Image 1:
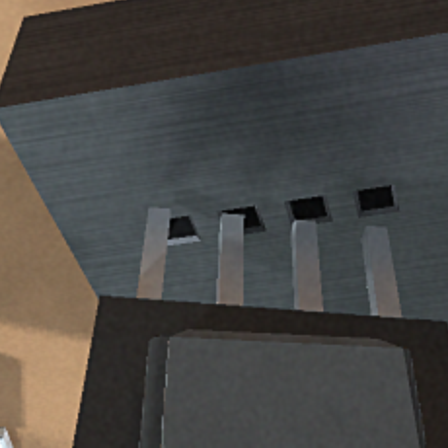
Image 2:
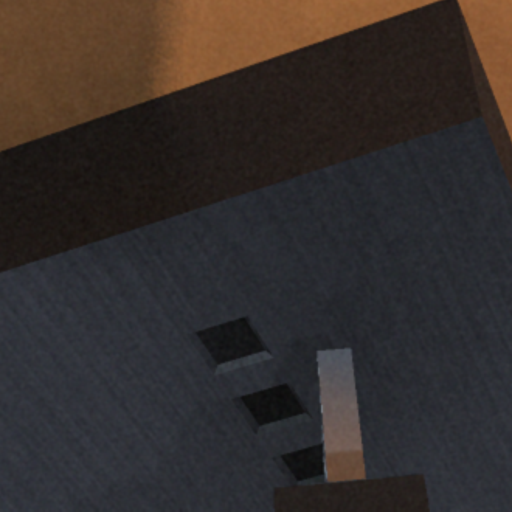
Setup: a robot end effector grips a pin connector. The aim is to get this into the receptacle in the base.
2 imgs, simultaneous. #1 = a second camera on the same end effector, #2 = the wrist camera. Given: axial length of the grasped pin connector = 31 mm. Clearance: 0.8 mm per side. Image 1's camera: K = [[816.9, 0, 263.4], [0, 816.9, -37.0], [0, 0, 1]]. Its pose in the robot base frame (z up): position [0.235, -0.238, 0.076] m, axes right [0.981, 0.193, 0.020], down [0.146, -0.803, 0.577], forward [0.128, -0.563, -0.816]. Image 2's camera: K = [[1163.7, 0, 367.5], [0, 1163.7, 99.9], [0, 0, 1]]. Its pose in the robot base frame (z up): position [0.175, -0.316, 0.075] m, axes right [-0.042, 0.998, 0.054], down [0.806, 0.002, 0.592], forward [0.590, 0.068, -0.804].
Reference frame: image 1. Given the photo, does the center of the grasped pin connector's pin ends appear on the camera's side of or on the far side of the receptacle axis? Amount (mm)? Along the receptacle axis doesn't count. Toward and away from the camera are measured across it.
Camera's side, 4 mm
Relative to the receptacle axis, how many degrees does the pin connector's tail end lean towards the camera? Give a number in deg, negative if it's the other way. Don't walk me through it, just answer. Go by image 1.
3
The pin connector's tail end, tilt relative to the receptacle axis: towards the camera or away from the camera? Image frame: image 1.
Towards
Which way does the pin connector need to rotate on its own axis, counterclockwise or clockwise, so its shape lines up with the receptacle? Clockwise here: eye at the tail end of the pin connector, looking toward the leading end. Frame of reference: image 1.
Counterclockwise
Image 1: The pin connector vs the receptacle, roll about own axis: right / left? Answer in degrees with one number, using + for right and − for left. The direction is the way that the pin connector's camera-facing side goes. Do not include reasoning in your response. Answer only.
20
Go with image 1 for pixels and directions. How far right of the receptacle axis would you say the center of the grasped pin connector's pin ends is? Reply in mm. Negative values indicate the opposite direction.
-1
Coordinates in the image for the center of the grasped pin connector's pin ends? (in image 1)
(267, 224)
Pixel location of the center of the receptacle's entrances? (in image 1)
(274, 216)
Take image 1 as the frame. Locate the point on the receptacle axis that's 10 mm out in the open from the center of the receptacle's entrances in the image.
(277, 293)
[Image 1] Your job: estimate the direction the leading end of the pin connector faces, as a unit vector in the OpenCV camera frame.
[-0.01, -0.54, 0.84]
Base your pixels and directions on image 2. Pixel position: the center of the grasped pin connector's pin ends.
(339, 467)
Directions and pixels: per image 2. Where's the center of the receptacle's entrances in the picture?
(292, 439)
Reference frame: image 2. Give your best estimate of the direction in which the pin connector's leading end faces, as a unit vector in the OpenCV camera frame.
[-0.10, -0.58, 0.81]
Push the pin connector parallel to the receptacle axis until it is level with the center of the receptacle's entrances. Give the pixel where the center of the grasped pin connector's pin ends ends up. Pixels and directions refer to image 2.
(337, 424)
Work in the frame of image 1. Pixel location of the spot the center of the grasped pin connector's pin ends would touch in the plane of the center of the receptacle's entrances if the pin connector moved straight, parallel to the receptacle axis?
(266, 195)
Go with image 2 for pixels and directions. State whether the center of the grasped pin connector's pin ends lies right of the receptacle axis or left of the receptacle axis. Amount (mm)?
Right, 4 mm
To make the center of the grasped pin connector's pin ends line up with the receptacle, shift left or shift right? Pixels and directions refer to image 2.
Left
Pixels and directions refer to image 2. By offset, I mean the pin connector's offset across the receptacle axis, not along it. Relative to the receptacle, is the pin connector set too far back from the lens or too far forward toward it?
Too far forward toward the lens, 2 mm.
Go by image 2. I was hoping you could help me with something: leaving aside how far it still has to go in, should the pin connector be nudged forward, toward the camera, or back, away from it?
back
